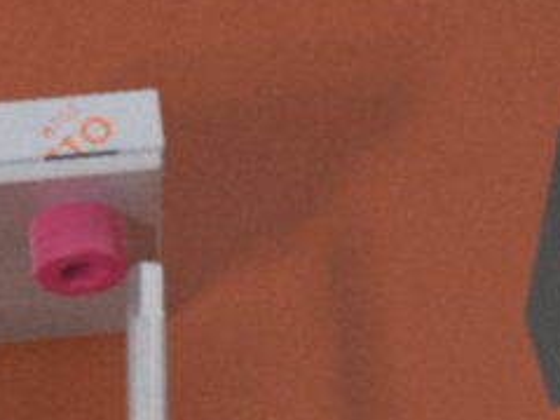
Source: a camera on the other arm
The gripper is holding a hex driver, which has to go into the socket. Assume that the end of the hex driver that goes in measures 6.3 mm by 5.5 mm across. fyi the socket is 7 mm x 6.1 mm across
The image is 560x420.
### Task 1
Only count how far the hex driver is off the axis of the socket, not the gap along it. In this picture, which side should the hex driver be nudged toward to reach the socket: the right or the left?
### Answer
It should be nudged toward the left.
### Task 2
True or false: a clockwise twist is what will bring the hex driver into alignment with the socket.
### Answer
False
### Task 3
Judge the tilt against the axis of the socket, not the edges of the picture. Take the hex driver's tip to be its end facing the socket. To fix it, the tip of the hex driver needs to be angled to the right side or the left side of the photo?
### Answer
It needs to be angled to the left side.
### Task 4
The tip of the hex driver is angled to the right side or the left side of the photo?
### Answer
It is angled to the right side.
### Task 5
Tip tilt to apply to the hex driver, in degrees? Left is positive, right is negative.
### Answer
+6°
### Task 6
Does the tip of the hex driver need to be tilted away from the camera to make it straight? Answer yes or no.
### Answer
no
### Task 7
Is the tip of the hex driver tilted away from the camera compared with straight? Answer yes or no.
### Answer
yes
